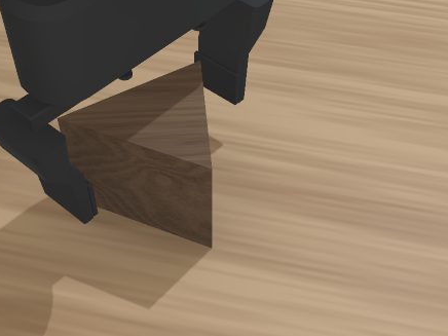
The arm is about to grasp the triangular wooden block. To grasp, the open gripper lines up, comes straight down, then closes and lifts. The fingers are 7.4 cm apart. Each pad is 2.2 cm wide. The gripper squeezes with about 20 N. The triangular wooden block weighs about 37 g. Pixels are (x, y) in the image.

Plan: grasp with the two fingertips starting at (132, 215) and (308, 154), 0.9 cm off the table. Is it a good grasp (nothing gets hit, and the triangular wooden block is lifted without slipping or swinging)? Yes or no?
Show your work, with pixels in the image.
Way in: a finger hits the triangular wooden block at (115, 137).
Answer: No
